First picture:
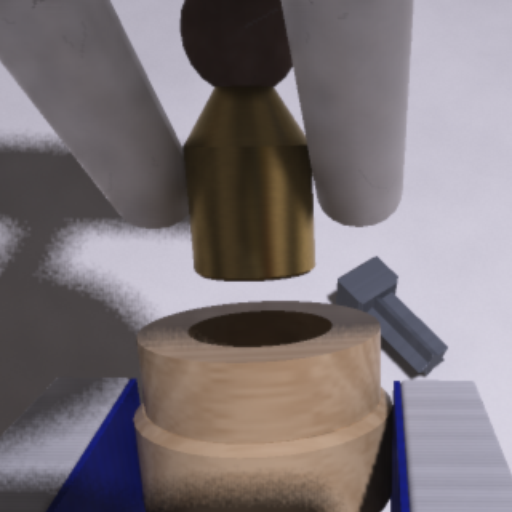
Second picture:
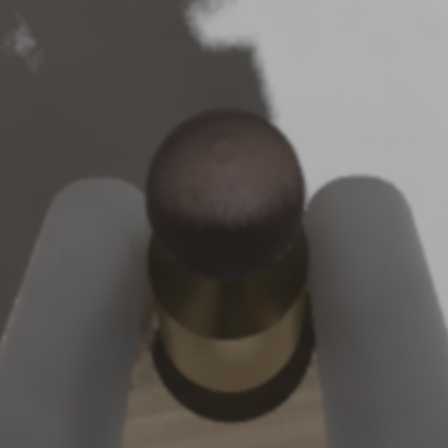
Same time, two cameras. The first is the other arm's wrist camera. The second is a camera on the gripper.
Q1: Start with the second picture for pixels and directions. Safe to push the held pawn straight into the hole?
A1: Yes. It's lined up and straight, so push it straight in.
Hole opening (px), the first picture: (260, 327)
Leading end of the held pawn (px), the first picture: (255, 270)
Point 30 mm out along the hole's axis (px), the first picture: (245, 74)
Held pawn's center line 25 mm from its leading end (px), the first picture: (242, 50)
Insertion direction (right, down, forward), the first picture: [0.01, 0.95, 0.33]
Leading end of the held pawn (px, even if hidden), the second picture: (230, 311)
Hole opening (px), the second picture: (232, 325)
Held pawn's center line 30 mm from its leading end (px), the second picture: (224, 173)
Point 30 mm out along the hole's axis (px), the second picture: (227, 202)
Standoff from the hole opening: 7.4 mm
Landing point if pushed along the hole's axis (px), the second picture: (231, 336)
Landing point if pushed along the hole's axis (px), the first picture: (259, 329)
